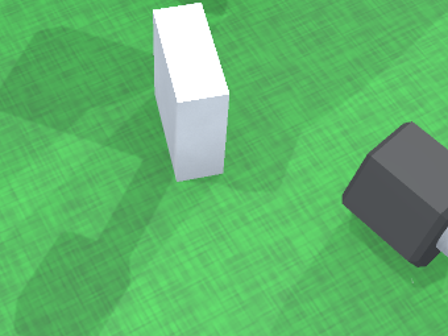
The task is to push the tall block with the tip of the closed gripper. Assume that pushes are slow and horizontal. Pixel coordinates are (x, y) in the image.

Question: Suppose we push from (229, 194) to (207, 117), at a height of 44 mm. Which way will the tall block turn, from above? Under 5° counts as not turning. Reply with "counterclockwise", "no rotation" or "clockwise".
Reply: no rotation
